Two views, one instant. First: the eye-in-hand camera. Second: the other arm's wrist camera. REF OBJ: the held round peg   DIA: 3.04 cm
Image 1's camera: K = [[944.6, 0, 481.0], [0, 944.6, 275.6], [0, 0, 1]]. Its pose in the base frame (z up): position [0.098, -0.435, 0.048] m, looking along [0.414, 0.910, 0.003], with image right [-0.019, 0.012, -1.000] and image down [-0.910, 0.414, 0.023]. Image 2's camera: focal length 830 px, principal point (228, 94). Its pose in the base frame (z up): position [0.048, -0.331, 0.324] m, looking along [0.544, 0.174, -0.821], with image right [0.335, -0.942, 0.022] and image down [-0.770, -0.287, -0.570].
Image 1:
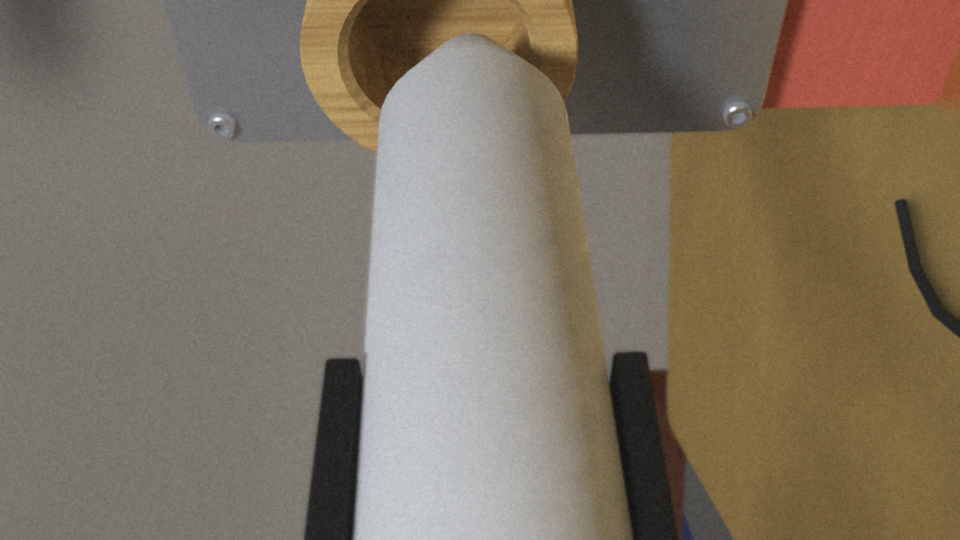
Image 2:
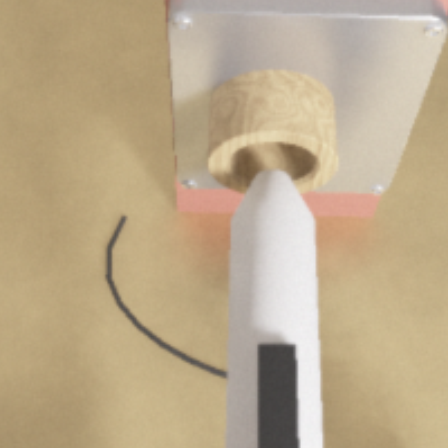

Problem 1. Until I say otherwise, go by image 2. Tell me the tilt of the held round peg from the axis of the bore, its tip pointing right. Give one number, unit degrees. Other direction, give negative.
0
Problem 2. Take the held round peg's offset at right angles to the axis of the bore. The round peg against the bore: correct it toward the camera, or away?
toward the camera
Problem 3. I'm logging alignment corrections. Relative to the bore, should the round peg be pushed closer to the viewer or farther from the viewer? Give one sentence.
It should be pushed closer to the viewer.
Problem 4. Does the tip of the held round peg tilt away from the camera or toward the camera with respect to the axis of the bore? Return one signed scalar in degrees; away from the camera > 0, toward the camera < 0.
-1
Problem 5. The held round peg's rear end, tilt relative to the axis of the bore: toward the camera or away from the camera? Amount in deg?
away, 1°
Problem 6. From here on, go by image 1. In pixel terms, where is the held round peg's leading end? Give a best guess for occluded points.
(470, 64)
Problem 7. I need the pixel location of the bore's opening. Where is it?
(439, 61)
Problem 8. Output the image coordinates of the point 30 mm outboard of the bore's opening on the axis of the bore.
(436, 174)
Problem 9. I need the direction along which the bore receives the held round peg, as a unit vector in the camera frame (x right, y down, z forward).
[-0.01, -0.73, 0.68]
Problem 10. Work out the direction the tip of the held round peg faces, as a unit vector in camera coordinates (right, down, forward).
[-0.03, -0.73, 0.68]
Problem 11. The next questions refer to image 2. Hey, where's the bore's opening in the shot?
(272, 167)
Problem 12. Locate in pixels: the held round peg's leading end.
(272, 177)
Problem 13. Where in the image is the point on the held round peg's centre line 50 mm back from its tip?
(273, 307)
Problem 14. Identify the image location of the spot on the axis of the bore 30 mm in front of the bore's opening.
(273, 241)
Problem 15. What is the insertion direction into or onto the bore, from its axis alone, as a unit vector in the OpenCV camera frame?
[0.02, -0.82, 0.57]
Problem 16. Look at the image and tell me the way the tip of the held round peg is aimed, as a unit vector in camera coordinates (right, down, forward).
[0.02, -0.83, 0.55]
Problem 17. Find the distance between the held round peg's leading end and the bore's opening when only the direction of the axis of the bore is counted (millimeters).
1.4 mm
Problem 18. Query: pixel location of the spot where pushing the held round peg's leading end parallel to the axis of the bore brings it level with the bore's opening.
(272, 174)
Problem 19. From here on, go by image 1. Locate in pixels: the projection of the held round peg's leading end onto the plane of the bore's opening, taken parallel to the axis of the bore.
(470, 59)
